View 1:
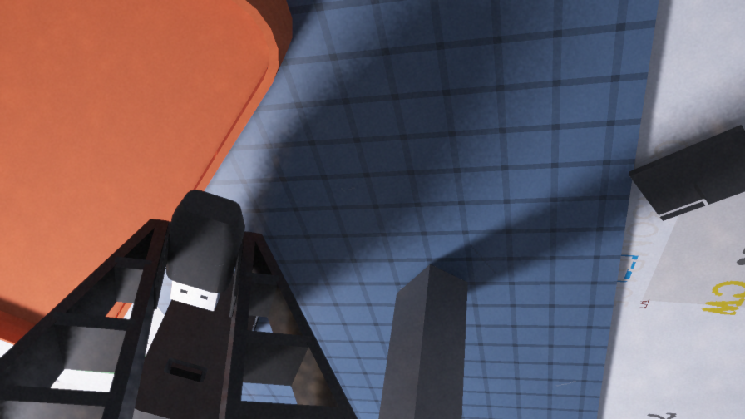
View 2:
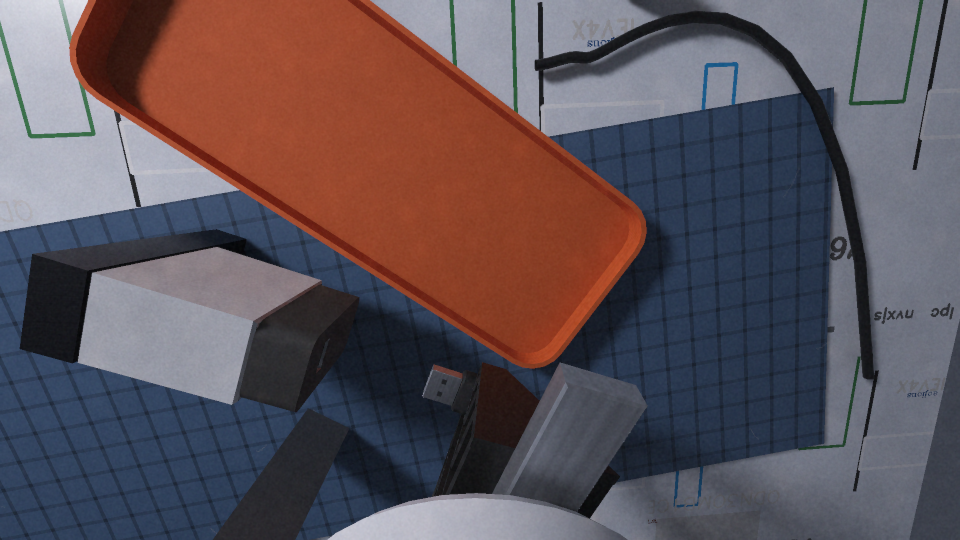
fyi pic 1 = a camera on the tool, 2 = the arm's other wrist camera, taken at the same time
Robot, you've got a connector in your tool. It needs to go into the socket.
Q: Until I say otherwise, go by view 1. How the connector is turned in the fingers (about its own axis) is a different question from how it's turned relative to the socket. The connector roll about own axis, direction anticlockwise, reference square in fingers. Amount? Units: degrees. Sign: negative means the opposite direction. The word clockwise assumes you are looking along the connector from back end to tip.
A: -11

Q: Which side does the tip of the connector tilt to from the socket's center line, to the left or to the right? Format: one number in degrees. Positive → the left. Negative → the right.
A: +1

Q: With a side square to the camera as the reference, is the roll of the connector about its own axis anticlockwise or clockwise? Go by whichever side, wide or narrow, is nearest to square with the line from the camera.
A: clockwise

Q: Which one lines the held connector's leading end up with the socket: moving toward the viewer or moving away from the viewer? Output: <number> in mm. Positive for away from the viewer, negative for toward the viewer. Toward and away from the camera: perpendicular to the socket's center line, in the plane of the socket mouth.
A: -3

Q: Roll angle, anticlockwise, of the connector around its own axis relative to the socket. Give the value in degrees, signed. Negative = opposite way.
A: +1

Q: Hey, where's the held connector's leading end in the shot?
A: [194, 298]

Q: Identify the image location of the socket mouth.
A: [185, 370]

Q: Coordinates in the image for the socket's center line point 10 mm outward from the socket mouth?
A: [188, 356]

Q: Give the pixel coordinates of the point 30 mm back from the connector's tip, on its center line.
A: [207, 232]

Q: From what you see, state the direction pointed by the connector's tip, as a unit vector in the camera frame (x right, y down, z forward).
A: [-0.31, 0.62, 0.72]

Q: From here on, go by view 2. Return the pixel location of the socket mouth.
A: [322, 356]

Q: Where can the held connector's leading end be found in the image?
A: [427, 380]

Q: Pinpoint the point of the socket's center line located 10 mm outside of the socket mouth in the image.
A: [349, 364]

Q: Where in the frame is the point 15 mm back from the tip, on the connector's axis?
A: [465, 392]

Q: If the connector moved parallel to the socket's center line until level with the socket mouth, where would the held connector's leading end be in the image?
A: [326, 350]

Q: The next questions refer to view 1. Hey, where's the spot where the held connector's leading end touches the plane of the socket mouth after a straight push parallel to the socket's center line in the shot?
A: [185, 361]
